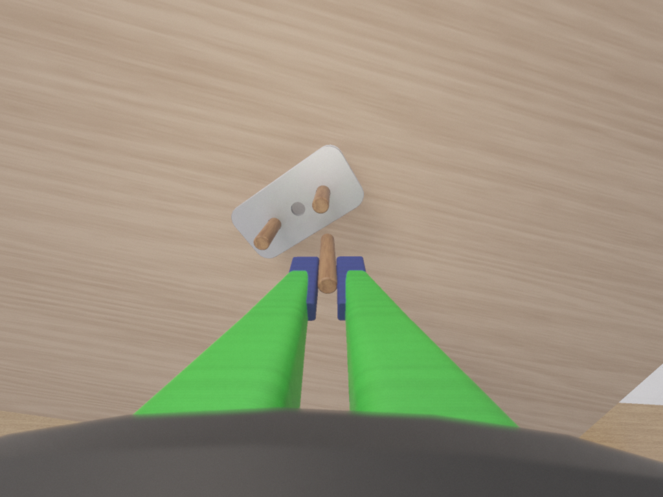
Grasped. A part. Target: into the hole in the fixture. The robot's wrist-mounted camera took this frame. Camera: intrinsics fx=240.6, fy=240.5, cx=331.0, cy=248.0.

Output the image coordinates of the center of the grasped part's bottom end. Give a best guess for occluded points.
(327, 239)
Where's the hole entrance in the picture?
(298, 209)
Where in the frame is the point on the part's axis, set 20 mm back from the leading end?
(327, 259)
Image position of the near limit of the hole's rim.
(299, 202)
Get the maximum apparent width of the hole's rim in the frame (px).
15
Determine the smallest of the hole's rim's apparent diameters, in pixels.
14
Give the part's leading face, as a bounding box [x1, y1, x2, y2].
[321, 234, 333, 244]
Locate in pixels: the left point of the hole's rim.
(291, 207)
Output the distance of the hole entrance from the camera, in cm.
11.6 cm
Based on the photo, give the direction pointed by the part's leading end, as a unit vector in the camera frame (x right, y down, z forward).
[-0.02, -0.41, 0.91]
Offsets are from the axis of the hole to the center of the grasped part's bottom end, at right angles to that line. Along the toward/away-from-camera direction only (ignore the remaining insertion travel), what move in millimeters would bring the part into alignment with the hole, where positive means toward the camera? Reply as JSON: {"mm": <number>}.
{"mm": 8.7}
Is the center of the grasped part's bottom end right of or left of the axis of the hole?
Right
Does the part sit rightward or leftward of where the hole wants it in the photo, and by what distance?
Rightward, 16.8 mm
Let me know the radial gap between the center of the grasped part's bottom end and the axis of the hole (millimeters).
18.9
